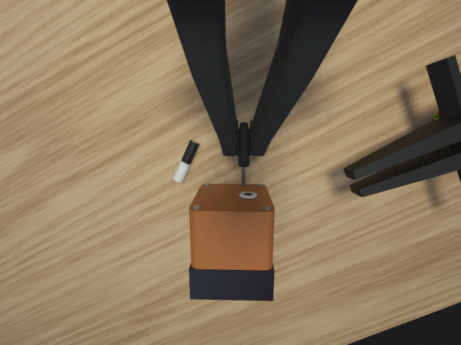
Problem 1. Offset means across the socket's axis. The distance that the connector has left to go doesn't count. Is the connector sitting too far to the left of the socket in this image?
Yes
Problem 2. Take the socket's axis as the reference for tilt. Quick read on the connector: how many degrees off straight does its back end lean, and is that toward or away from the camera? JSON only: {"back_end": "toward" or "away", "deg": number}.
{"back_end": "toward", "deg": 16}
